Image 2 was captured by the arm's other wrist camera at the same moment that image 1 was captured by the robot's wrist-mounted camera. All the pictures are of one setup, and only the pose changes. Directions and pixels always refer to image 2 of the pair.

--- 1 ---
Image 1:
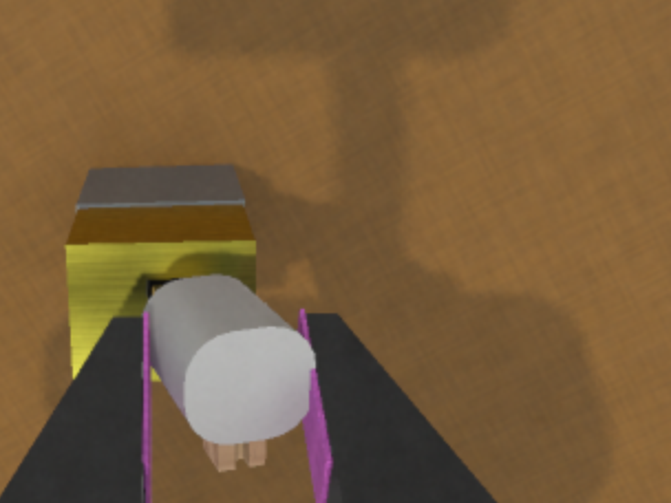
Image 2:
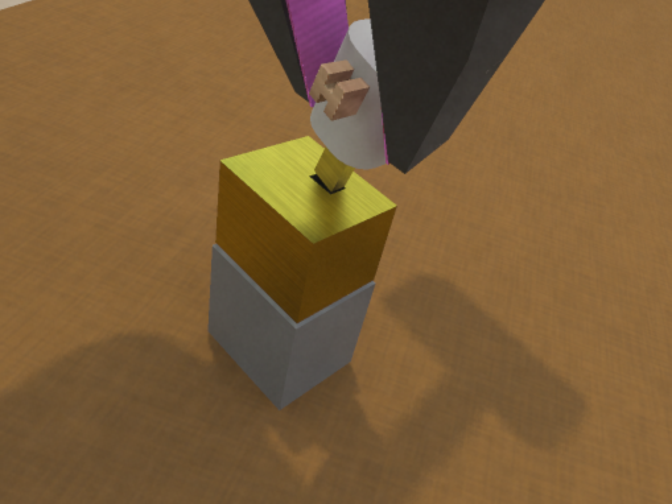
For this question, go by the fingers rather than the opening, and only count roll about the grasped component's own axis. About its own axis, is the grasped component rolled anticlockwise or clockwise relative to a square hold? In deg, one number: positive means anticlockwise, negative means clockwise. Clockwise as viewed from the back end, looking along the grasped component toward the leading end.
0
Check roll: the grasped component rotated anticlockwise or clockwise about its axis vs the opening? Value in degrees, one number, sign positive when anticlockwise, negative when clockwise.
0
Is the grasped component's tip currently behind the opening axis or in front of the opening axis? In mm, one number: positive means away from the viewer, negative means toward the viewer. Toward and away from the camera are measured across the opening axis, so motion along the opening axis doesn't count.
0
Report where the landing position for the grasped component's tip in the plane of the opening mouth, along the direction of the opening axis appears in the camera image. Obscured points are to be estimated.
(328, 182)

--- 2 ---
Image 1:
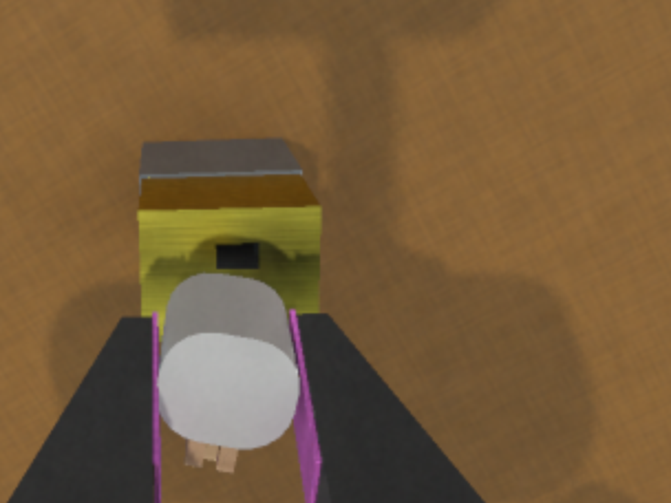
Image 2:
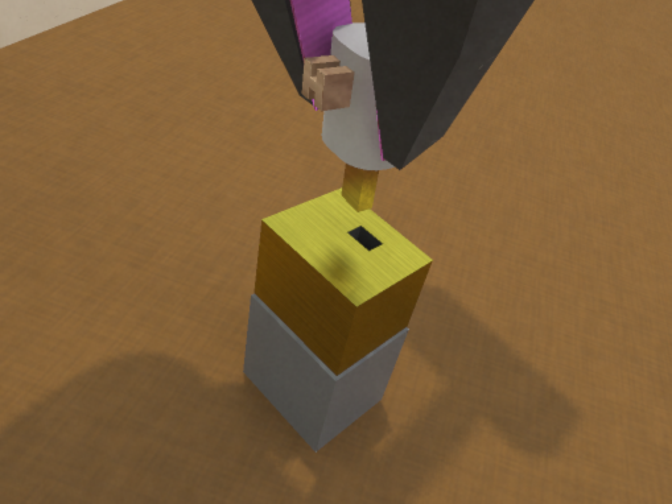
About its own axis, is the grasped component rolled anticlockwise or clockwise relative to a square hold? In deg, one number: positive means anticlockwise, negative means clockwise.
-10
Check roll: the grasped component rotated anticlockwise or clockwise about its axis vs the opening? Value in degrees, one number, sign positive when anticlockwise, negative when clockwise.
-10
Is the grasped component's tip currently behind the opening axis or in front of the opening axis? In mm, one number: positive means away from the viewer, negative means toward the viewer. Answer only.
0
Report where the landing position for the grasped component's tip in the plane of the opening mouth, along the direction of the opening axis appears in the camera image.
(348, 234)

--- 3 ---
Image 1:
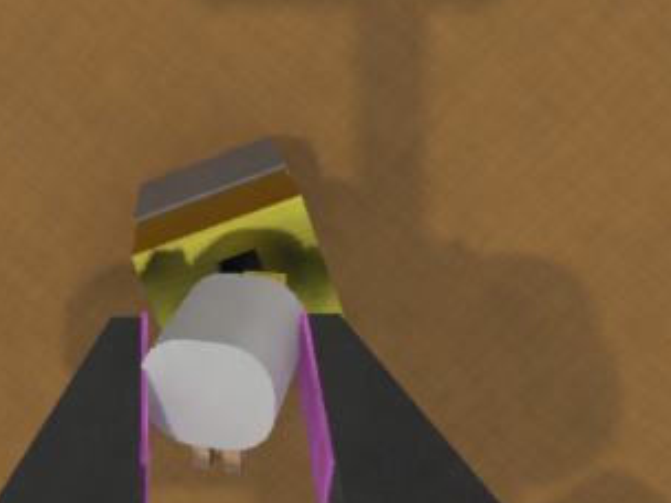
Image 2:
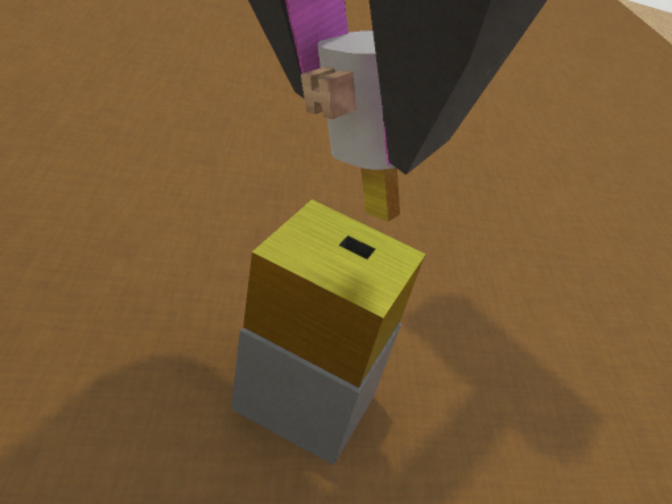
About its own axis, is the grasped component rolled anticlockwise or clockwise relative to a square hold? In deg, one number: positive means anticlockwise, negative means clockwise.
2
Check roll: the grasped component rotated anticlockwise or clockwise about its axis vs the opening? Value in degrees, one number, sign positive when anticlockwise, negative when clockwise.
-18
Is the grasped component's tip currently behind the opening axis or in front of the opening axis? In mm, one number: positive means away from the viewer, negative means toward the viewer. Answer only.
-1
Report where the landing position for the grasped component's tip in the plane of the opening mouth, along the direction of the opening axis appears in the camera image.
(370, 254)
